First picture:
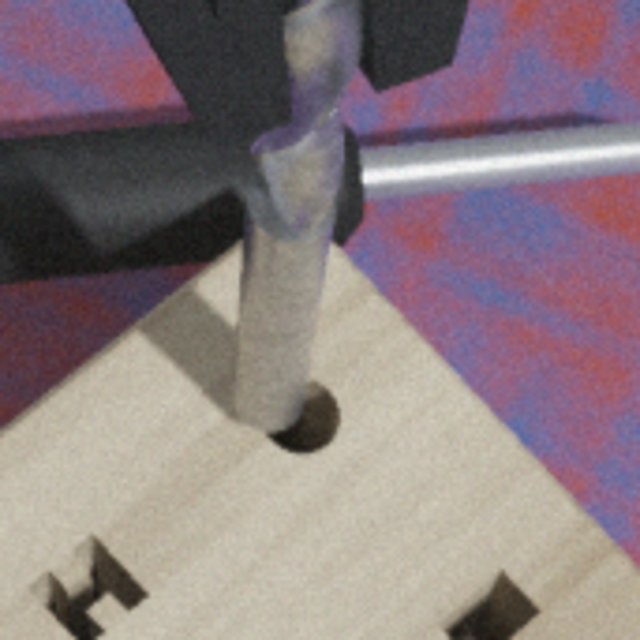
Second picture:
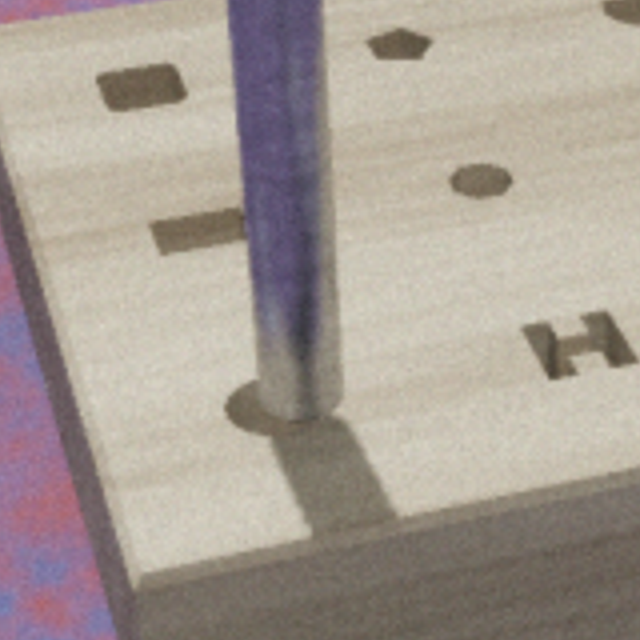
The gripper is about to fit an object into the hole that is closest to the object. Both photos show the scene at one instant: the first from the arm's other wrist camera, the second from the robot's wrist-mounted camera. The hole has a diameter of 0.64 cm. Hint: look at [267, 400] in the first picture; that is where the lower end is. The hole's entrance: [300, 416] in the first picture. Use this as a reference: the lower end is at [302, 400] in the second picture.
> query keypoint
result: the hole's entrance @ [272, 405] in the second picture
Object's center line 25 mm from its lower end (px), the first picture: [284, 259]
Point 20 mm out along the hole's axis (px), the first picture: [316, 309]
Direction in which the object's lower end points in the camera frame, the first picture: [-0.16, 0.18, 0.97]
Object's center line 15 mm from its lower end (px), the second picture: [289, 209]
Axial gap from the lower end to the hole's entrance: 1.7 mm
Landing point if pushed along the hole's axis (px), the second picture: [303, 420]
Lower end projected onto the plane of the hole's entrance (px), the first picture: [266, 408]
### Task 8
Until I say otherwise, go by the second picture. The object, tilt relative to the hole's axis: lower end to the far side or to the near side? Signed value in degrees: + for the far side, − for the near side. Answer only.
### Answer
0
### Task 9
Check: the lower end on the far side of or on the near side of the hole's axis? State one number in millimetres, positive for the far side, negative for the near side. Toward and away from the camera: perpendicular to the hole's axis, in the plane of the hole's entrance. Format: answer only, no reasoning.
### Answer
-1.8
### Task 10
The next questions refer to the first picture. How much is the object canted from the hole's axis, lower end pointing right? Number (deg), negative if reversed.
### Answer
0
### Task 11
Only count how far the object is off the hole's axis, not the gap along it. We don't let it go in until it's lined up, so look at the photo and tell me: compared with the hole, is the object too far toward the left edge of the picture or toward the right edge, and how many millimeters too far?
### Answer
Toward the left edge, 2.7 mm
